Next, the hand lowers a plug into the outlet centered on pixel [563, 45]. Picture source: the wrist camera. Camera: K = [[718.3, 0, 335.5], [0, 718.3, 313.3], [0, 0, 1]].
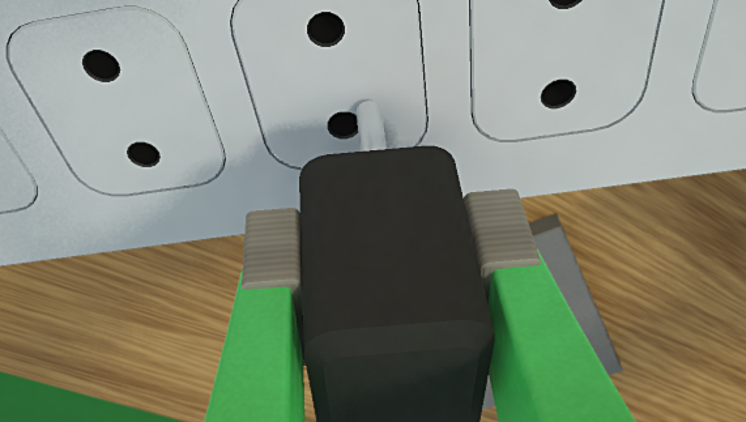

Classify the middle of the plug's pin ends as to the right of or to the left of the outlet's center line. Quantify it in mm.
35.8 mm left

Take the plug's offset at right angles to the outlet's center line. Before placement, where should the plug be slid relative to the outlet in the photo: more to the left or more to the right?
It should be slid more to the right.

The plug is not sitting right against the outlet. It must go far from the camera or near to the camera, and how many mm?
Near to the camera, by 10.5 mm.

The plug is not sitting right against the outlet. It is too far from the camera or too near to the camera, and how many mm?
Too far from the camera, by 10.5 mm.

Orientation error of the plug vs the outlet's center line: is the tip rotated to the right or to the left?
left

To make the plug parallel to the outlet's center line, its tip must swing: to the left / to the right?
right

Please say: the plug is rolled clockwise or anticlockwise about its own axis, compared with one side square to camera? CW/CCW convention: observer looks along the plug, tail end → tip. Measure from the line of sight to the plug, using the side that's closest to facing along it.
clockwise

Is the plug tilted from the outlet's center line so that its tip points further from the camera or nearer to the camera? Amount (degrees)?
1° nearer

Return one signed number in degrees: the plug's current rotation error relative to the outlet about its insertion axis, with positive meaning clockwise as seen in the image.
5

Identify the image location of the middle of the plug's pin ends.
[370, 152]

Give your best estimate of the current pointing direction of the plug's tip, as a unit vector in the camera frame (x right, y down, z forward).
[-0.05, -0.79, 0.61]

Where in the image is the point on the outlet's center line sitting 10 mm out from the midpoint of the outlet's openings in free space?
[576, 81]

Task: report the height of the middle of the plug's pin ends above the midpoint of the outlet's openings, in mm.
1.2

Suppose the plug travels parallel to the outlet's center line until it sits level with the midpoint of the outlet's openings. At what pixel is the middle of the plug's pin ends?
[370, 147]

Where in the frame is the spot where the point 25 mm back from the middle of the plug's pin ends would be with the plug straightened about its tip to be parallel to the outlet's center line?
[377, 251]

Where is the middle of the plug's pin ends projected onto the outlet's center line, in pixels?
[564, 49]
